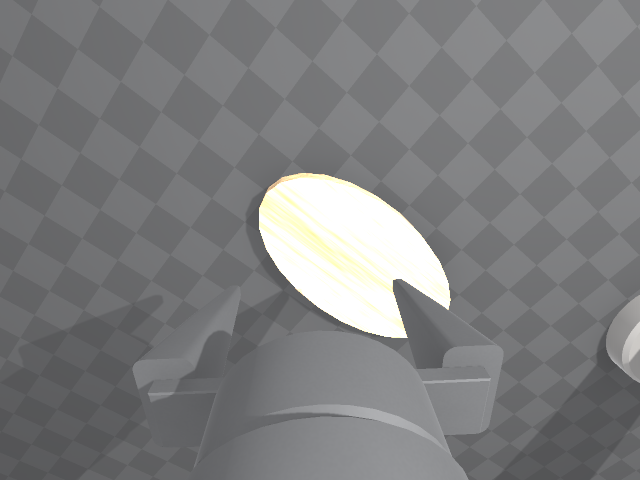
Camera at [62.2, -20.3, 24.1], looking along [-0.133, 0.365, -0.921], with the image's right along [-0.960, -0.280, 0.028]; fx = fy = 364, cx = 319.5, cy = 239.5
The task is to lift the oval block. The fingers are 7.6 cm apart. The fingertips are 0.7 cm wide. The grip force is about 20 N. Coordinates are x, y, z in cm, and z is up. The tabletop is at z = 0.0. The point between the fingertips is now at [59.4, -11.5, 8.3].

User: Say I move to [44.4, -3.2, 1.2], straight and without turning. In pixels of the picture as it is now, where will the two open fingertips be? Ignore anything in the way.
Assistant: [416, 372] and [508, 368]

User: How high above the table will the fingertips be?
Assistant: 1.2 cm

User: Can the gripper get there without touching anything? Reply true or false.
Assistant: true
